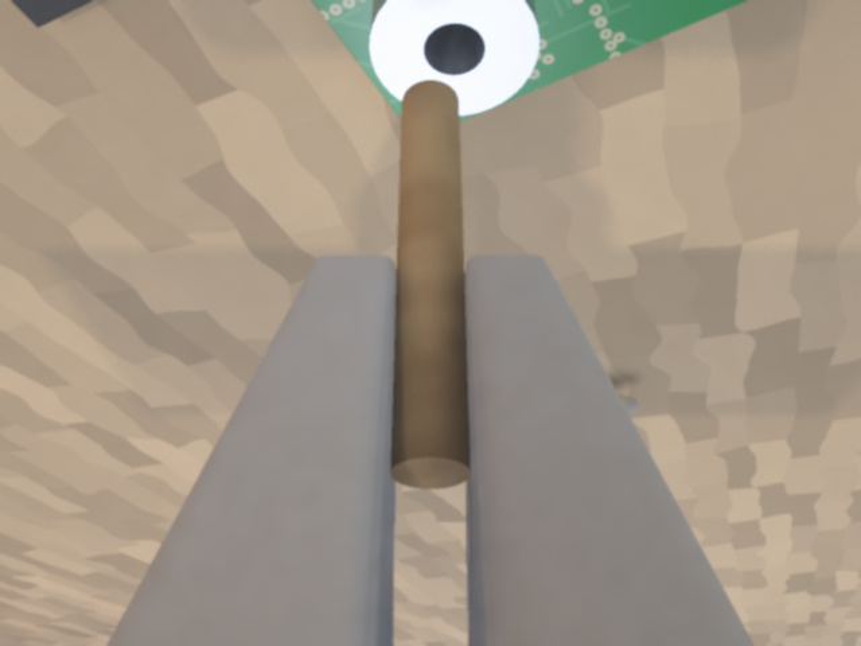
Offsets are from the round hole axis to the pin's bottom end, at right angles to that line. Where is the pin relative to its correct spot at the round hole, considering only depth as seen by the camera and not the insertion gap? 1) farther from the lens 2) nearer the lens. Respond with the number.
2
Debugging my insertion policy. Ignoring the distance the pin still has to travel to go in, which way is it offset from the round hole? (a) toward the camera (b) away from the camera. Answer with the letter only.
a
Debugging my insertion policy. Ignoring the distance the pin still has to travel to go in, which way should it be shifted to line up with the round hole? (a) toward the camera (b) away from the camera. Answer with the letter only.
b
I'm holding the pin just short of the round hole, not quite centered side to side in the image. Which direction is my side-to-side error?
Leftward.
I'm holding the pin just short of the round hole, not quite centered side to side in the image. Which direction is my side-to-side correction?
Rightward.
